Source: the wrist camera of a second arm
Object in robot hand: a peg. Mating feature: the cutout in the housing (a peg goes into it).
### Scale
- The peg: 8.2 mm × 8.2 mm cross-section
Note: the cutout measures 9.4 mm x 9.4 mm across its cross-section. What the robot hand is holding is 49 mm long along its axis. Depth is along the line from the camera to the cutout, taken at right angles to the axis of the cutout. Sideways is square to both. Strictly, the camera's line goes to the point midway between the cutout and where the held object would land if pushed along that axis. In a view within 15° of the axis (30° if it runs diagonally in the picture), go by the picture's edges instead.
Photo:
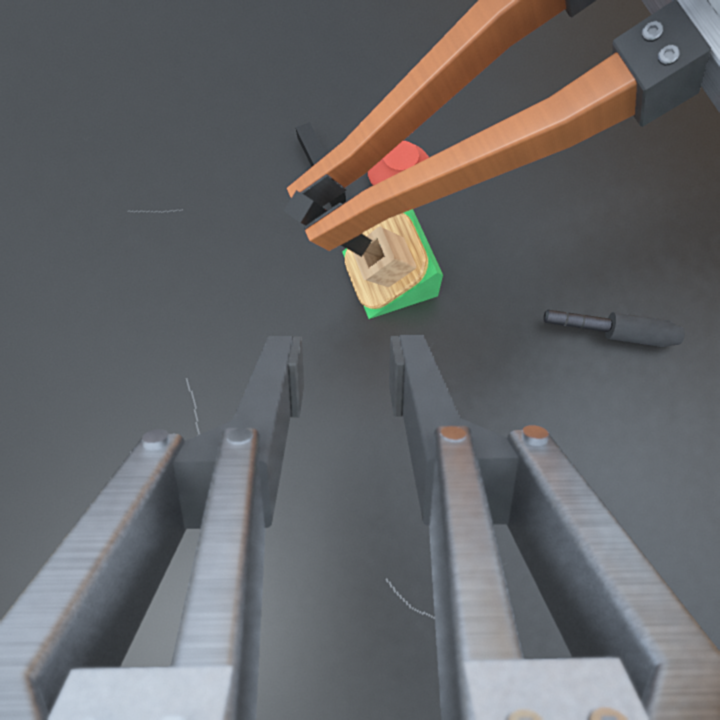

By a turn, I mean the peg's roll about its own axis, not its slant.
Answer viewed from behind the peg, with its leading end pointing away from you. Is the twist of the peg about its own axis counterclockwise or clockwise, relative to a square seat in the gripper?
counterclockwise

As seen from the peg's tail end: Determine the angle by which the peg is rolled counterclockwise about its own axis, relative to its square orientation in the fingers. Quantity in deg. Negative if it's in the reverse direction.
28

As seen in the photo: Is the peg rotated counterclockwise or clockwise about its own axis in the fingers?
counterclockwise

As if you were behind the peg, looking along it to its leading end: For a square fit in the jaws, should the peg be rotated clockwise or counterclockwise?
clockwise

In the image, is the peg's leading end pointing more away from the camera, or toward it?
away
